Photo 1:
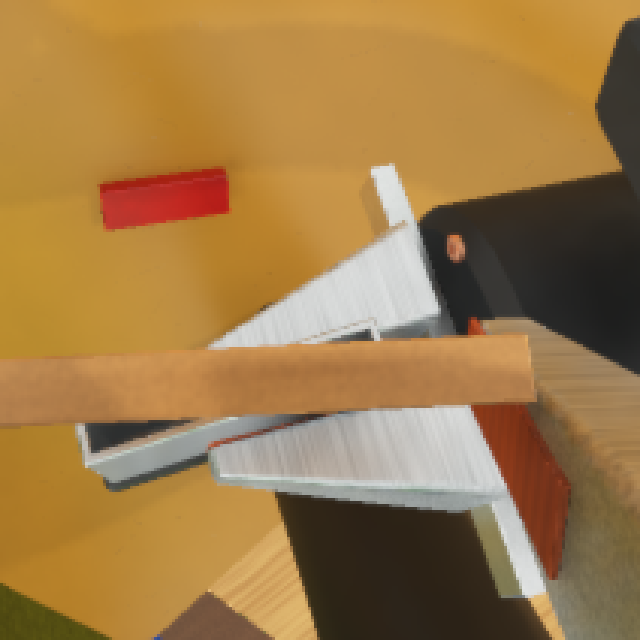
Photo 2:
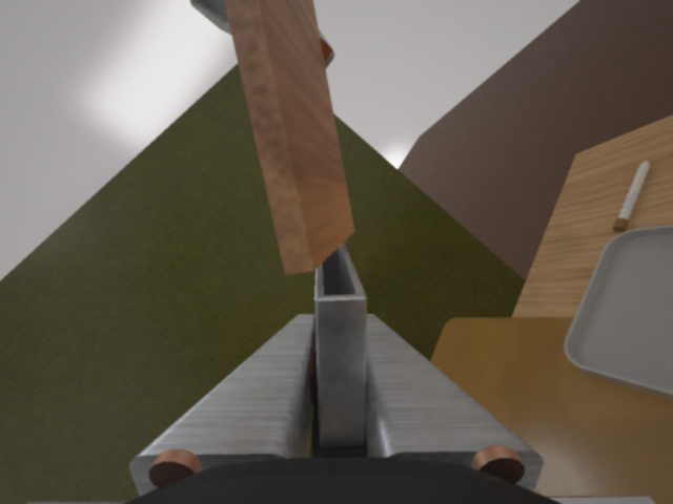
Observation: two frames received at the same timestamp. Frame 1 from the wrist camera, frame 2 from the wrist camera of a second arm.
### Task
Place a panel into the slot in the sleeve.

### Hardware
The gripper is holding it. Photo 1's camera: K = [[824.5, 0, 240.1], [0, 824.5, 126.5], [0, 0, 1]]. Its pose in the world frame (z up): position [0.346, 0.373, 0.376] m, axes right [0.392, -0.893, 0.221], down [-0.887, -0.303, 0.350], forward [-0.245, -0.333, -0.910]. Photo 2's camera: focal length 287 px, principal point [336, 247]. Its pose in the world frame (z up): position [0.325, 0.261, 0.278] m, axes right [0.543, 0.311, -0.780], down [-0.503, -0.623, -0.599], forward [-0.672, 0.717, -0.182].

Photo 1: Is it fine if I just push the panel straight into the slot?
Not yet. Tilt the panel's tail end 11° toward the top of the picture, pivoting on its leading end. Twist it 15° anticlockwise, as seen from its tail end. Shift the panel 2 mm to the left. Then push it straight in.

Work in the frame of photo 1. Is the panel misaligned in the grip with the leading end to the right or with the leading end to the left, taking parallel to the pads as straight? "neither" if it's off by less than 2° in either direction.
right

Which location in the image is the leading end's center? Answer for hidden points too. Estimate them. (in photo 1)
[244, 385]

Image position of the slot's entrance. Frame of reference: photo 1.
[234, 388]

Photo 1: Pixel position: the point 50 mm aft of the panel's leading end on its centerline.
[229, 384]

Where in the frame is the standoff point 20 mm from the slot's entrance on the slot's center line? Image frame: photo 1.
[232, 362]

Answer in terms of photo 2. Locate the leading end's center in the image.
[331, 246]

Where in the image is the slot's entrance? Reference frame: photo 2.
[333, 258]

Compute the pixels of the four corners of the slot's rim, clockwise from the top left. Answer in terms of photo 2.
[321, 239], [338, 239], [356, 293], [324, 295]

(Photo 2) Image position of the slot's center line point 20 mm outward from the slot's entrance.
[332, 180]

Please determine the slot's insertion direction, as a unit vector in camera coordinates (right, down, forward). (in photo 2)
[0.01, 0.98, 0.22]

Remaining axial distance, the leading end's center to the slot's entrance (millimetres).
3 mm

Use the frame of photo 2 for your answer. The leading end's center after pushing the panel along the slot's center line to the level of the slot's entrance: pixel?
[331, 259]

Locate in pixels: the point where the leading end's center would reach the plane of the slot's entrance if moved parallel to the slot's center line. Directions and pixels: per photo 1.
[244, 389]
